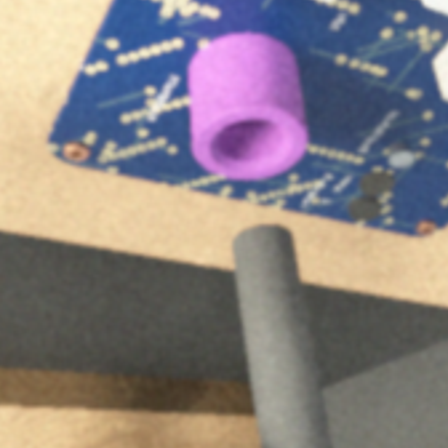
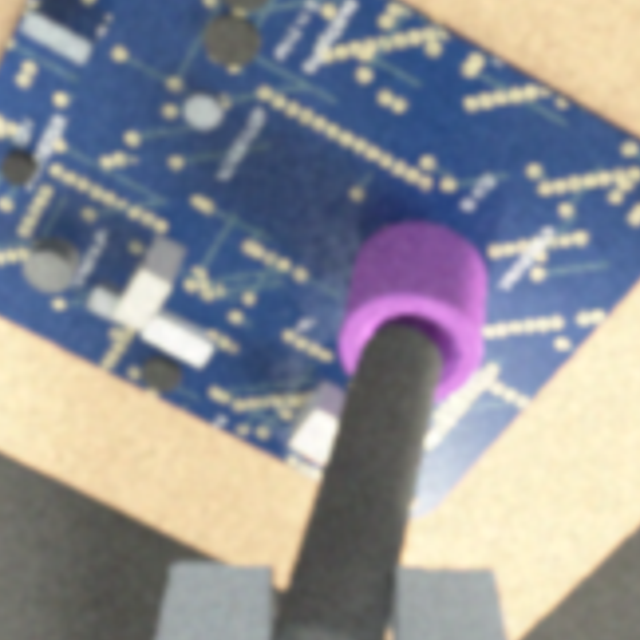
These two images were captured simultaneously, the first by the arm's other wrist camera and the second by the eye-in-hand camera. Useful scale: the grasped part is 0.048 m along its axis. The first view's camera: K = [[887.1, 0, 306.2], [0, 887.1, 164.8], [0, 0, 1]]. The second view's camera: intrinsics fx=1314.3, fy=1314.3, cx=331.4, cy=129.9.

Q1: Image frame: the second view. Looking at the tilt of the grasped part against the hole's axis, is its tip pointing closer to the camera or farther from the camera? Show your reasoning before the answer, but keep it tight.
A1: If it were straight, the grasped part would be seen about 40° from end-on
It's seen about 34° from end-on
Its tail end leans 40 - 34 = 6° closer to the camera, so its tip points farther from the camera
Answer: farther

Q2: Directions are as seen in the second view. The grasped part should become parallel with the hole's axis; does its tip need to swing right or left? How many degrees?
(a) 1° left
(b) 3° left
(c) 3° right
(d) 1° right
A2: b

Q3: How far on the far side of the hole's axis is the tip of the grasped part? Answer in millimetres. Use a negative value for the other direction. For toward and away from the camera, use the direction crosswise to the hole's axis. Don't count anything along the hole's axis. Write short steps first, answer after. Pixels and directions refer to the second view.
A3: The second view: tip at (400, 360), hole at (409, 352)
The first view: tip at (261, 237), hole at (251, 146)
Let g be the gap along the axis, d the offset away from the second view's camera, and s the offset to the right in the second view
s ≈ -0.9 mm
In the second view it looks 1.1 mm out along the axis: 0.64 g + 0.77 d = 1.1
In the first view it looks 14.6 mm out along the axis: 0.78 g - 0.62 d - 0.06 s = 14.6
Solving: g = 11.9 mm, d = -8.5 mm
Answer: -8.5
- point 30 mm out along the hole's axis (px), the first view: (269, 312)
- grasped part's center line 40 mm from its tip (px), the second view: (338, 600)
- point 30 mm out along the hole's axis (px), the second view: (385, 527)
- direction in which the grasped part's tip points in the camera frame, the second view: [0.19, -0.39, 0.90]
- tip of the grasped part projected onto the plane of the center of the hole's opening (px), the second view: (409, 298)
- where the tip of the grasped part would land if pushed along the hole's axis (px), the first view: (255, 178)
